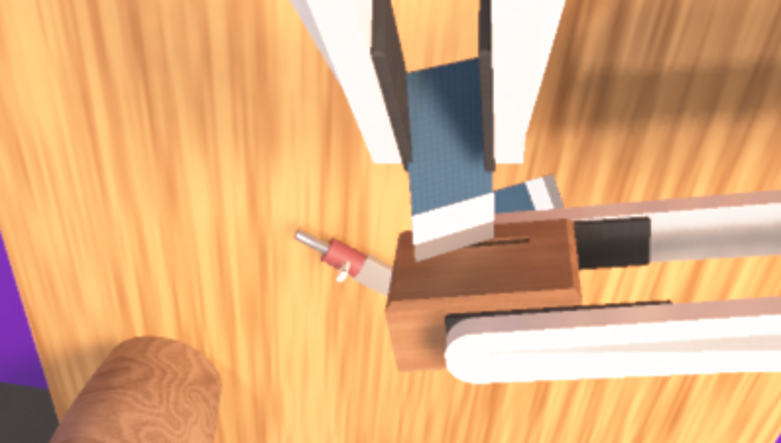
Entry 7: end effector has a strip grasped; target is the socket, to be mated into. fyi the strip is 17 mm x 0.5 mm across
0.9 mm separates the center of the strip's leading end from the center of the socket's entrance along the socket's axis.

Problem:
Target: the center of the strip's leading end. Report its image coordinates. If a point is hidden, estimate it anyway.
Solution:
(455, 249)
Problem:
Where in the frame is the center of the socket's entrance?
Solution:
(481, 243)
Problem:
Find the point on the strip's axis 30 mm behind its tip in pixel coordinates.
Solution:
(448, 103)
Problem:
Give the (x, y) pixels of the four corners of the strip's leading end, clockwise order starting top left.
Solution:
(416, 260), (491, 236), (492, 238), (417, 261)
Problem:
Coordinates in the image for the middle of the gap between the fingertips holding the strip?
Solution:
(450, 143)
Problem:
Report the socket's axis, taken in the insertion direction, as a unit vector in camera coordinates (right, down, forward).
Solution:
[0.09, 0.78, 0.62]
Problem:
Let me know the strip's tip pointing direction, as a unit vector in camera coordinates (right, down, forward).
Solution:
[0.01, 0.78, 0.63]
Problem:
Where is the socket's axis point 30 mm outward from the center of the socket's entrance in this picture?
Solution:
(464, 98)
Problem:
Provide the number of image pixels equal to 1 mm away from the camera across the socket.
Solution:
2.7
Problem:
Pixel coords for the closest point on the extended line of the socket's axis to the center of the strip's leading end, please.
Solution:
(481, 239)
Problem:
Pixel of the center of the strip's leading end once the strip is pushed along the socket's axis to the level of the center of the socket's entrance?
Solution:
(455, 253)
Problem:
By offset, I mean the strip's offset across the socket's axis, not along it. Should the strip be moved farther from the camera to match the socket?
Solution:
Yes
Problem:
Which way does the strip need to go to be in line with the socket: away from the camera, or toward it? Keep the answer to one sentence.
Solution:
It needs to go away from the camera.
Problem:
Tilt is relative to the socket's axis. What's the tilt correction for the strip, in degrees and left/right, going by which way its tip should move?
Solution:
5° right
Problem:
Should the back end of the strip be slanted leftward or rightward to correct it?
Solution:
It should be slanted leftward.
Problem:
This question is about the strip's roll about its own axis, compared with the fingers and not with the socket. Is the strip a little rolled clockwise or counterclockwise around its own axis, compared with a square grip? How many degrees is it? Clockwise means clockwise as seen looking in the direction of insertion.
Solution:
counterclockwise, 30 deg
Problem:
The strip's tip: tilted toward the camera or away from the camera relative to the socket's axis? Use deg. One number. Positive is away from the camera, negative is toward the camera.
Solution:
1
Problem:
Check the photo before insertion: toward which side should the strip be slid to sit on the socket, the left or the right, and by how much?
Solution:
The right, 5.3 mm
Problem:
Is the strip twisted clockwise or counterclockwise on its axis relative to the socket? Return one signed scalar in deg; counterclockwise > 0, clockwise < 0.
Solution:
30
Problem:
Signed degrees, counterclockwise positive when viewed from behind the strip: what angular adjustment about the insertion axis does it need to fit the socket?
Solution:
-30
